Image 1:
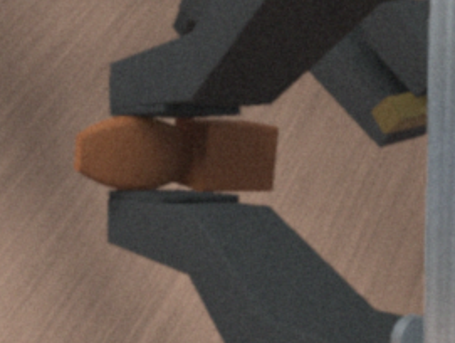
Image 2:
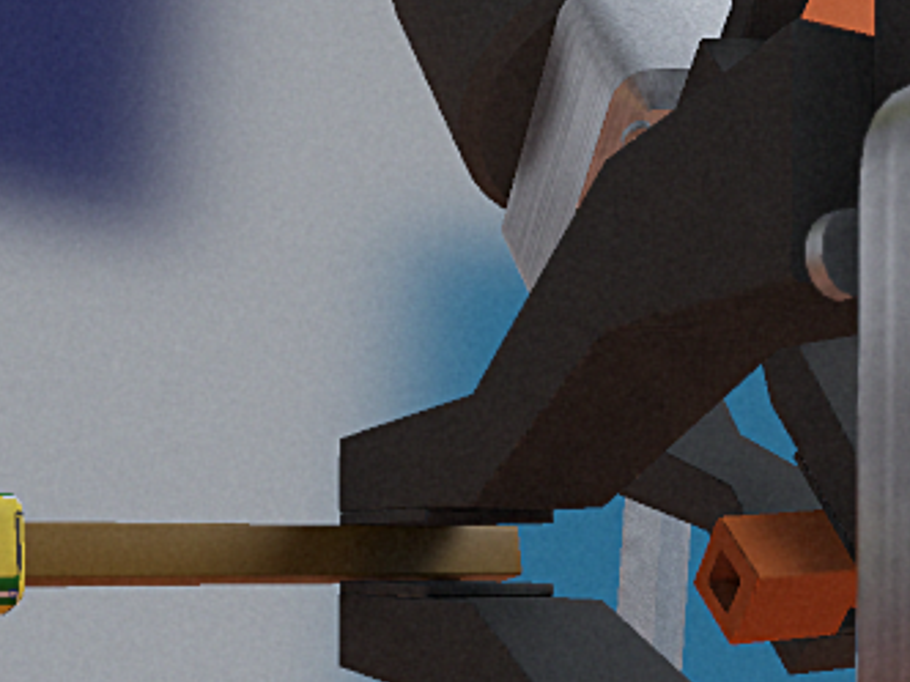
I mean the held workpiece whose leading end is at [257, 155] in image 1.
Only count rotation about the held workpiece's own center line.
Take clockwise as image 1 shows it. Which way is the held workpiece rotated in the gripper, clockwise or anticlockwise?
Clockwise
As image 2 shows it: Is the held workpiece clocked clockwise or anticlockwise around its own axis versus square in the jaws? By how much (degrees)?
Anticlockwise, 7°
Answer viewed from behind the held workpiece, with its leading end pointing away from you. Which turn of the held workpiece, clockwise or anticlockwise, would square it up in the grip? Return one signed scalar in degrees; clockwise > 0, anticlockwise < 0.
-7
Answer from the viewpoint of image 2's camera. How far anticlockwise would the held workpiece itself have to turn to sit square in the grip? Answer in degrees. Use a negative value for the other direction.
-7
